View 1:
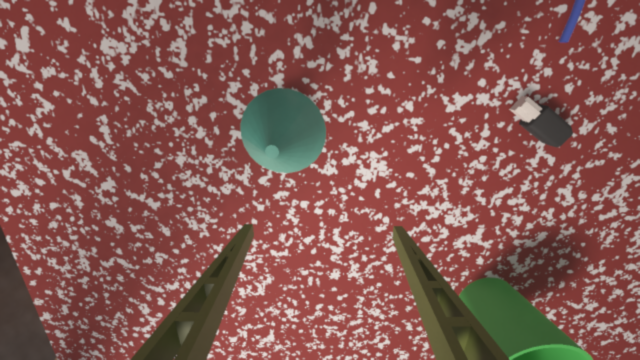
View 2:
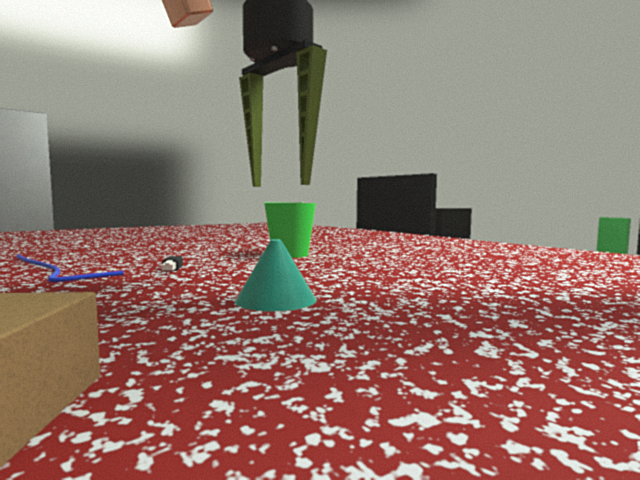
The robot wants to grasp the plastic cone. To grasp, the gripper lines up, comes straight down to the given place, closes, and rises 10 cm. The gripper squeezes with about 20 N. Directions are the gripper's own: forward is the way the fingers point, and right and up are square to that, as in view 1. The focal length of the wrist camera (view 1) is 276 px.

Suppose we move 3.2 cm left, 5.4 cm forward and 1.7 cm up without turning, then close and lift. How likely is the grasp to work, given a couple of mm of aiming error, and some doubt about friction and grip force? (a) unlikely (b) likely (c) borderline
a

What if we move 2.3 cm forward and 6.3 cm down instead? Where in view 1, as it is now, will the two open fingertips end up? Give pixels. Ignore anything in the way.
[270, 291] and [374, 293]

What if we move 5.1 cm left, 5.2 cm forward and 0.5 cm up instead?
[195, 178] and [299, 180]

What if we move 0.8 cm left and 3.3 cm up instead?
[230, 167] and [384, 169]

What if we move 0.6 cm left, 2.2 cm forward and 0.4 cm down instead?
[253, 214] and [373, 216]
